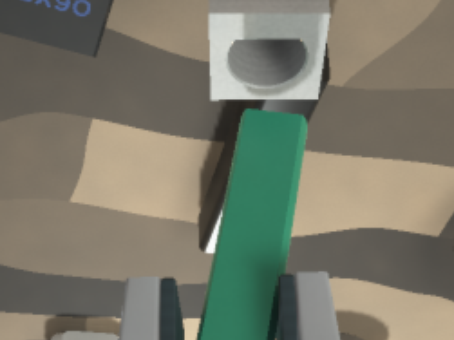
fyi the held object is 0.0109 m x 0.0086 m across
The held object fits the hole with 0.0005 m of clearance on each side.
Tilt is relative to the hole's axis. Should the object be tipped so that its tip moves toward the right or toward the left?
Its tip should move toward the left.

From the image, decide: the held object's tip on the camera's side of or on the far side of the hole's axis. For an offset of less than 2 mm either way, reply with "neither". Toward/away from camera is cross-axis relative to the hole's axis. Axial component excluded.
far side

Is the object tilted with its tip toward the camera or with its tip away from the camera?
It's tilted 2° with its tip away from the camera.

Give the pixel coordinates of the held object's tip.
(274, 125)

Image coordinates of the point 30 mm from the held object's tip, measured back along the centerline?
(246, 282)

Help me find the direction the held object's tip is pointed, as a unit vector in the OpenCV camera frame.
[0.15, -0.89, 0.44]

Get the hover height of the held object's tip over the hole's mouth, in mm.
3.9 mm

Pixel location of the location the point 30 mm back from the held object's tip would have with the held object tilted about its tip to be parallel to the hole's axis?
(283, 287)

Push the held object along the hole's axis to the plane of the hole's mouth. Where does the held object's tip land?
(273, 106)
